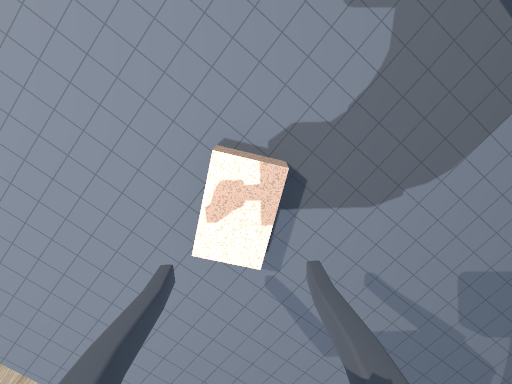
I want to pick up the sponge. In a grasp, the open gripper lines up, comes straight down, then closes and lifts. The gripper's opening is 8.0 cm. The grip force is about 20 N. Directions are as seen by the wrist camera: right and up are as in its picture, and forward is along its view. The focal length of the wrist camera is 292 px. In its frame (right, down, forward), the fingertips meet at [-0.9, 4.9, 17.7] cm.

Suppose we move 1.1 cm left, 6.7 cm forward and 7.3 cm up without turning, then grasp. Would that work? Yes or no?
No
